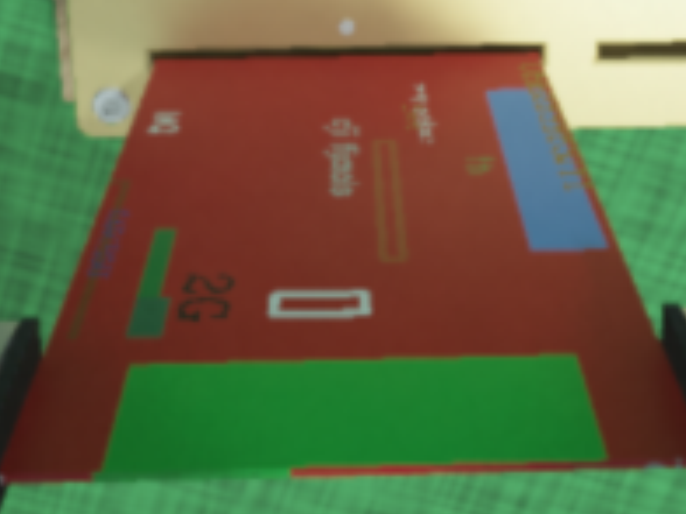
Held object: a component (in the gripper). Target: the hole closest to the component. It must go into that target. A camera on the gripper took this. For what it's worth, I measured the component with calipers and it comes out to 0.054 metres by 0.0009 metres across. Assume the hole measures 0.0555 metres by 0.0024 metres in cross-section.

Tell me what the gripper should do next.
It's lined up and straight, so slide it straight in.
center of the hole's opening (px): [347, 57]
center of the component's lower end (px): [347, 59]
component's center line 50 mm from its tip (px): [350, 235]
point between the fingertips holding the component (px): [352, 343]
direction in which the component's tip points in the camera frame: [-0.02, -0.29, 0.96]
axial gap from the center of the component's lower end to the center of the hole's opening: 0.2 mm
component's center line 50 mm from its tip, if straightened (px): [350, 235]
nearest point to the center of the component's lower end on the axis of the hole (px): [347, 58]
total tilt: 0°
